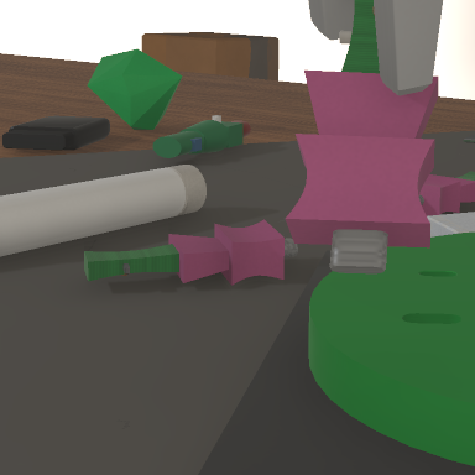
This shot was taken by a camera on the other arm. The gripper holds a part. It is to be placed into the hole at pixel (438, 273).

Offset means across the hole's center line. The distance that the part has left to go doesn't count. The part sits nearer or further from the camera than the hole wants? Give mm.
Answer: Nearer, 78.0 mm.
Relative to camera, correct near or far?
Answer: Far
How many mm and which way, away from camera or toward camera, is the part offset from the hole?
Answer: 78.0 mm toward the camera.
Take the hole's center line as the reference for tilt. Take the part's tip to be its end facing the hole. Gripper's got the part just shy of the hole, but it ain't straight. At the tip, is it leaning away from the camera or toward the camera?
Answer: Toward
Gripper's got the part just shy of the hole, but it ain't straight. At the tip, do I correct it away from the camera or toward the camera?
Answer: Away
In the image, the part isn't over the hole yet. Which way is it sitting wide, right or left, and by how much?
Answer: Left, 15.1 mm
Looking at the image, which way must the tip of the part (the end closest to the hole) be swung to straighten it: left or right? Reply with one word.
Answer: right
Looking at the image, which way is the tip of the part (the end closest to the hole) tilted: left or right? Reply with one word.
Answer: left
